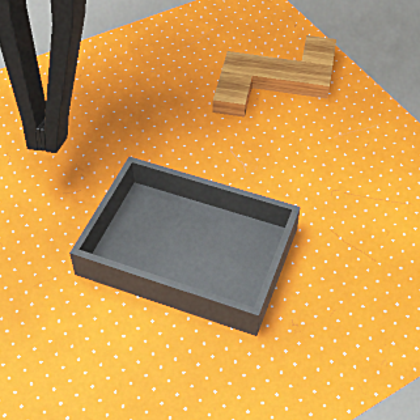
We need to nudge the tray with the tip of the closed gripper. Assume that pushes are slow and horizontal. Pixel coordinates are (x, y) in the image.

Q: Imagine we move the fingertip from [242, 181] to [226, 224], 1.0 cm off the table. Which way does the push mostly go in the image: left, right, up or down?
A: down

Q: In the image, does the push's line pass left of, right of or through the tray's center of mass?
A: Right of it

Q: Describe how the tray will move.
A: It slides, and turns clockwise by about 10° (seen from above).
